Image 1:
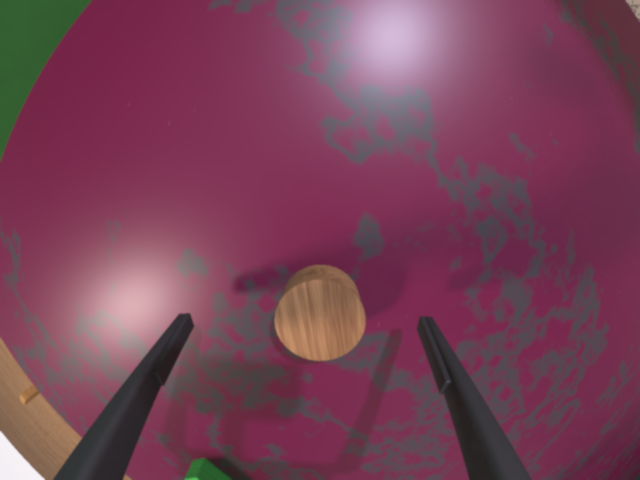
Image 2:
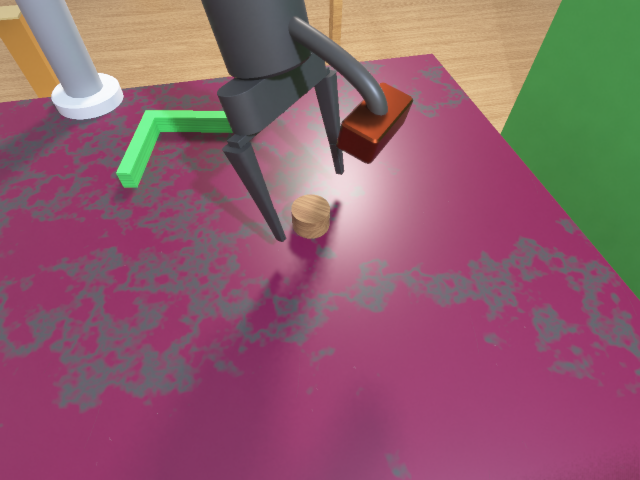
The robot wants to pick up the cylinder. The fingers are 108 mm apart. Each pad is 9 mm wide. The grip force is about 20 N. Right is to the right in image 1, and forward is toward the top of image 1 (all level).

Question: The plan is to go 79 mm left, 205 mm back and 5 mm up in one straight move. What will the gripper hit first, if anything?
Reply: Nothing
